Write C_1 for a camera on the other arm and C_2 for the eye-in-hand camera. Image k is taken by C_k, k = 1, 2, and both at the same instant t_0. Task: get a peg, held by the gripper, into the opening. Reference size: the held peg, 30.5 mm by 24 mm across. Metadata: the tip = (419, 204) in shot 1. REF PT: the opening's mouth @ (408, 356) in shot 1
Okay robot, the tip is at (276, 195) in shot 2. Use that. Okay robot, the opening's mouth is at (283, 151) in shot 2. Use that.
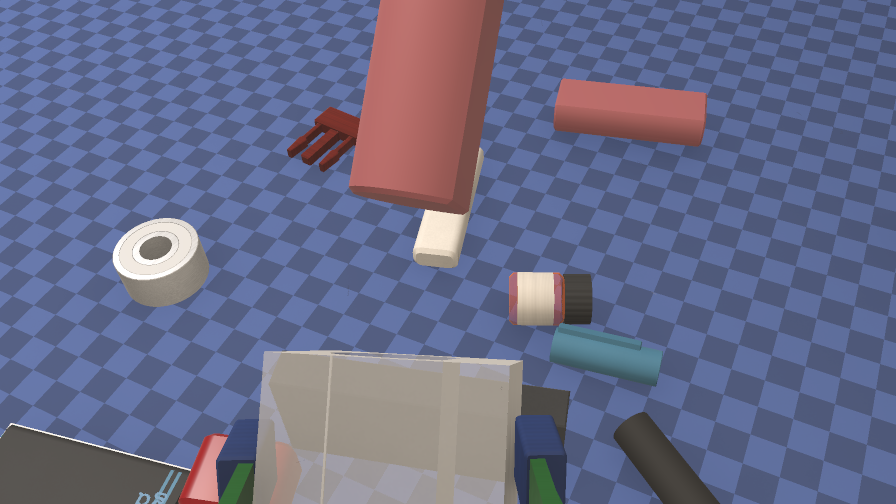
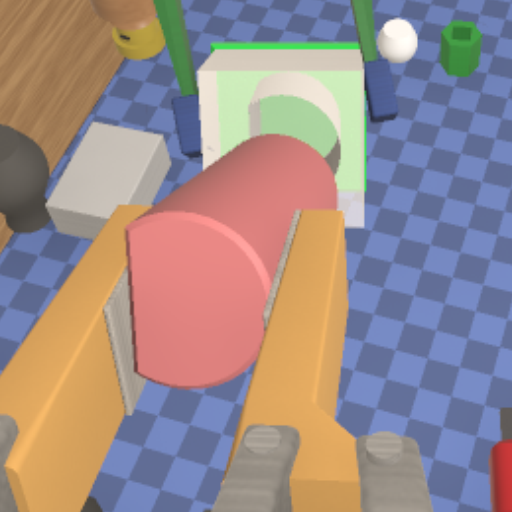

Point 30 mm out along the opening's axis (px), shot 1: (416, 210)
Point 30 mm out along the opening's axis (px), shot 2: (277, 181)
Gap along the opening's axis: 31.7 mm
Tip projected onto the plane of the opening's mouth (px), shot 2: (283, 161)
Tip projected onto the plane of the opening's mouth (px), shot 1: (411, 356)

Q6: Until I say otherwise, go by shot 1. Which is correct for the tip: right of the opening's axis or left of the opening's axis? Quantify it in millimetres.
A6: Right, 0.7 mm

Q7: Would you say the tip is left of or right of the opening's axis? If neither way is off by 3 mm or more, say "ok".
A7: ok

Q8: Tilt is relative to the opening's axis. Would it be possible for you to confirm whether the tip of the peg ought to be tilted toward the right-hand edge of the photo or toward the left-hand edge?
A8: It ought to be tilted toward the right-hand edge.

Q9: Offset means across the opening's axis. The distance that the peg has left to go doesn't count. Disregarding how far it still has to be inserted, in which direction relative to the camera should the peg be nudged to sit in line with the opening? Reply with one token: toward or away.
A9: toward

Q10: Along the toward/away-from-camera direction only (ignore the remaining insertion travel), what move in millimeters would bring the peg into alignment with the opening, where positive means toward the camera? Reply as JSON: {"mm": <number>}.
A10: {"mm": 2.9}

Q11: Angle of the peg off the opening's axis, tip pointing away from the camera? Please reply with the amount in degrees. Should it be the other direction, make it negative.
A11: 6

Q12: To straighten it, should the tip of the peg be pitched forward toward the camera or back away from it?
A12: The tip should be pitched forward toward the camera.

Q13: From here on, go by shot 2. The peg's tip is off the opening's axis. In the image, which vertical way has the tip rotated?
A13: Down

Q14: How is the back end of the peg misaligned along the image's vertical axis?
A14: Tilted up

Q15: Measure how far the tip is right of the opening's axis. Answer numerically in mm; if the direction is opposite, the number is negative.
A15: -0.1
